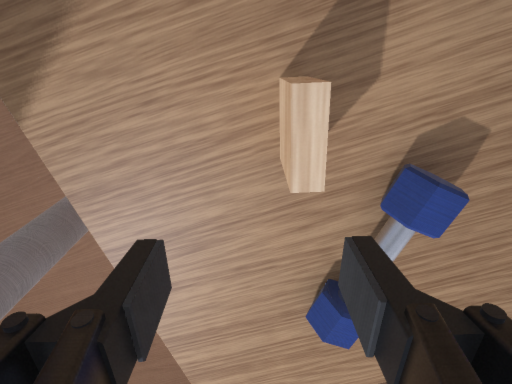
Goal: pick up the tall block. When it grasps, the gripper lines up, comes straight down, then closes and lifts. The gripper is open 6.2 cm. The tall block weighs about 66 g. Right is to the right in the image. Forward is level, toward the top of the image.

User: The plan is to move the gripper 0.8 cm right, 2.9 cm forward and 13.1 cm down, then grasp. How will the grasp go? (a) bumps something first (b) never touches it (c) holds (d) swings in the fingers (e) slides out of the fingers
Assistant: a

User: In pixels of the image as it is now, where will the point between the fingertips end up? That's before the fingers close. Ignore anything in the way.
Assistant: [263, 116]

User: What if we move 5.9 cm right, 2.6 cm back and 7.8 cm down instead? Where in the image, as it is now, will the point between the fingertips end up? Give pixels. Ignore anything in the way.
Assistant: [344, 217]

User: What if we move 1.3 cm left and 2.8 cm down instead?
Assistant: [225, 222]

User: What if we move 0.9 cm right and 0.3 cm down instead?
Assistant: [280, 257]

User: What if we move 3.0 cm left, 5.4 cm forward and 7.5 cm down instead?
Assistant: [196, 86]

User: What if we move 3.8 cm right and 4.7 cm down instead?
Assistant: [328, 203]

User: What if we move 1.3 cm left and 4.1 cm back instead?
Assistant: [223, 341]

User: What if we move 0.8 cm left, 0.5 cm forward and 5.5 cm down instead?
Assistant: [239, 188]

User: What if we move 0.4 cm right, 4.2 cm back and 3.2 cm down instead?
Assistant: [261, 288]
